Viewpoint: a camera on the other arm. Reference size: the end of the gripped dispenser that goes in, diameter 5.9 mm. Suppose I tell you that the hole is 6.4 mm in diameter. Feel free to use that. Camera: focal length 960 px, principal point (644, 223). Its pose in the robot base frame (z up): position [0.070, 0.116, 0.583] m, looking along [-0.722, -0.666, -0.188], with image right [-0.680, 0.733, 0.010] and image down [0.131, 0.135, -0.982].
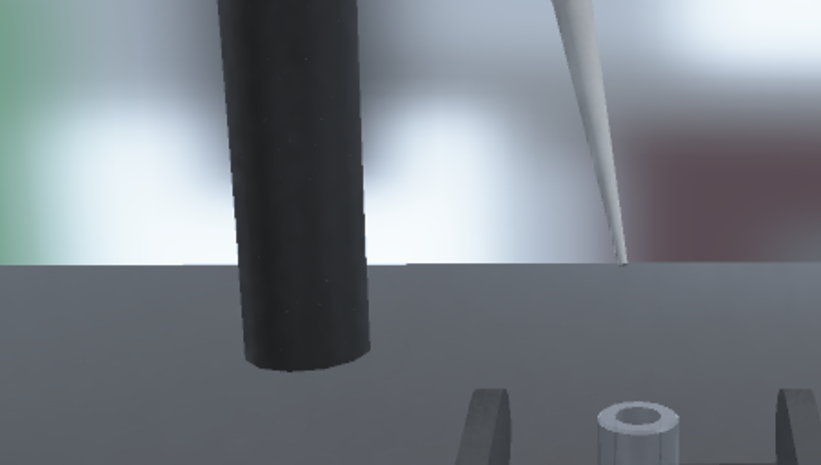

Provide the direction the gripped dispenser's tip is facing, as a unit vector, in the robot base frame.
[0.21, 0.46, -0.86]

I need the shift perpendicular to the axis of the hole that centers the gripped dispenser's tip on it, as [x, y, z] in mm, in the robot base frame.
[-2.8, 0.3, 0.0]

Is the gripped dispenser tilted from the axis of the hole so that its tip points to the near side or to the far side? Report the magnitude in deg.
near side, 28.6°

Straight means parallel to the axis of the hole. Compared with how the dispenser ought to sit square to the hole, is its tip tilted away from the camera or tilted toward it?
Toward it

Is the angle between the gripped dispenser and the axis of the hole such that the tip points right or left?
right

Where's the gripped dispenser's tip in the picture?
(623, 265)

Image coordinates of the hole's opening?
(638, 415)

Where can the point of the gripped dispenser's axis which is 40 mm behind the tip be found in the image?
(572, 1)

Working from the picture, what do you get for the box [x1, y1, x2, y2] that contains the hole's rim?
[615, 407, 661, 424]

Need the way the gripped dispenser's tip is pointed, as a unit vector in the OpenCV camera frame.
[0.19, 0.94, -0.30]

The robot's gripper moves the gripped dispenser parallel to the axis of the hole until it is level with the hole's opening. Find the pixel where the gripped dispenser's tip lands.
(622, 420)

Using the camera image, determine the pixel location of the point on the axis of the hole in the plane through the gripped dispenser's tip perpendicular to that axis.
(639, 261)

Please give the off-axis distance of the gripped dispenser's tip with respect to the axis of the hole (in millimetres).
2.9 mm
